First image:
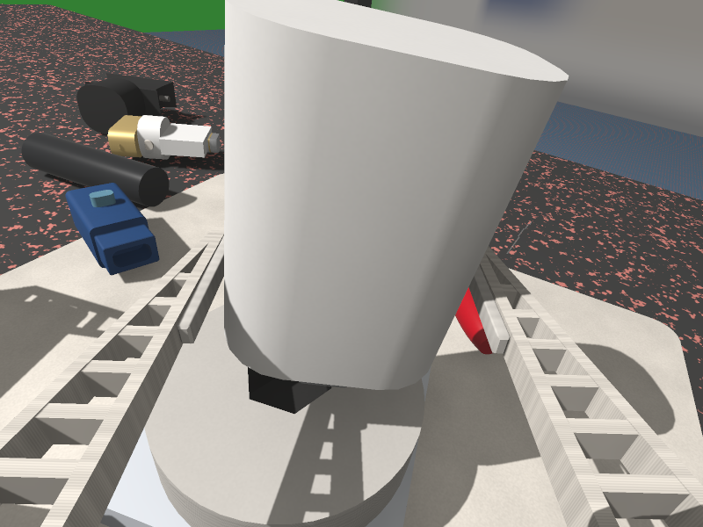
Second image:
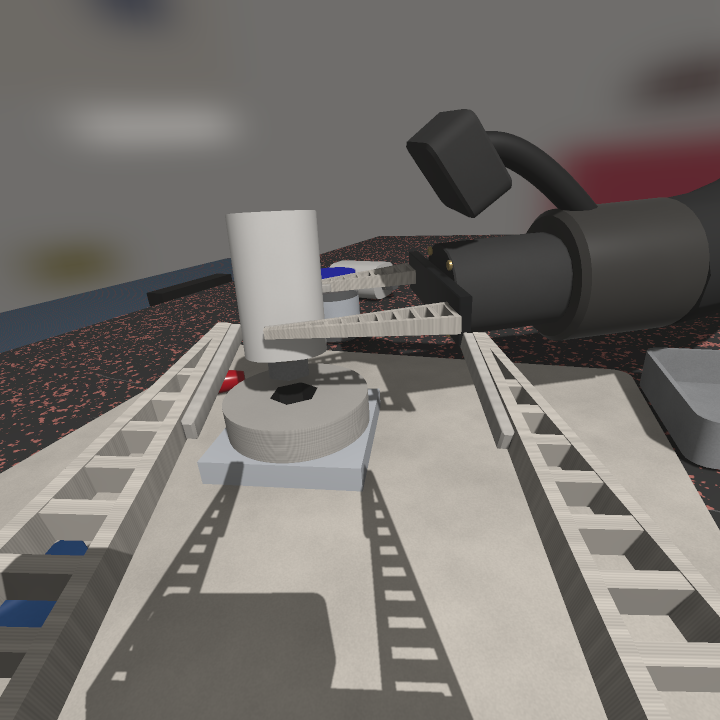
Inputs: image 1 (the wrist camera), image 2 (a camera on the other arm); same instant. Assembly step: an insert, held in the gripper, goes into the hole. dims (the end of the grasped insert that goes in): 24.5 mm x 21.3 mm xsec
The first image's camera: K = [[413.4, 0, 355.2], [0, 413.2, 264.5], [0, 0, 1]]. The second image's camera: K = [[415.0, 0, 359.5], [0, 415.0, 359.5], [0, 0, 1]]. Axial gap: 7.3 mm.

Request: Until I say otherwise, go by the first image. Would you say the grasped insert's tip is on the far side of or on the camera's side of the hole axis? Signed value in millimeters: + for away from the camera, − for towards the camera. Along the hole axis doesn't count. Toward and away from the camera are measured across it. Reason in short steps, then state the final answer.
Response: The first image: bottom at (324, 356), hole at (288, 374)
The second image: bottom at (289, 373), hole at (294, 392)
Let g be the gap along the axis, d the offset away from the first image's camera, and s the offset to the right in the first image
s ≈ 10.0 mm
In the first image it looks 5.1 mm out along the axis: 0.63 g + 0.78 d - 0.05 s = 5.1
In the second image it looks 11.0 mm out along the axis: 0.9 g + 0.02 d + 0.44 s = 11.0
Solving: g = 7.3 mm, d = 1.3 mm
Answer: 1.3
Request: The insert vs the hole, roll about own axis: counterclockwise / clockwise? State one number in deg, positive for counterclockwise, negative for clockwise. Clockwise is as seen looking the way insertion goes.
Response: 17
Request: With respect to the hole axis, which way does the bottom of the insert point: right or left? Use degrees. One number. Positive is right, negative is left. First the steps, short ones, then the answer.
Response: Bottom at (324, 356)
50 mm back along its center line: (358, 206)
If it were straight, that would be at (341, 201)
The difference has a component of 17.6 px right
At about 4.6 px/mm, that's 17.6 / 4.6 = 3.8 mm
Its top leans asin(3.8 / 50) = 4° that way, so its bottom points left
Answer: -4
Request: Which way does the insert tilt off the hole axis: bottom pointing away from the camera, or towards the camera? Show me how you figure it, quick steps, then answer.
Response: If it were straight, the insert would be seen about 41° from end-on
It's seen about 40° from end-on
Its top leans 41 - 40 = 1° towards the camera, so its bottom points away from the camera
Answer: away
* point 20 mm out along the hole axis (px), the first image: (290, 325)
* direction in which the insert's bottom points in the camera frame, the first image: [-0.19, 0.78, 0.60]
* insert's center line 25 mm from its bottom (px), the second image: (285, 330)
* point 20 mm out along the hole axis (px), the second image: (289, 359)
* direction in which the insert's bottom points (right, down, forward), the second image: [0.05, 0.95, 0.31]
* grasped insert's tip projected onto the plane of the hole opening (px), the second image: (291, 385)
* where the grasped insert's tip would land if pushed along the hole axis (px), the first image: (323, 372)
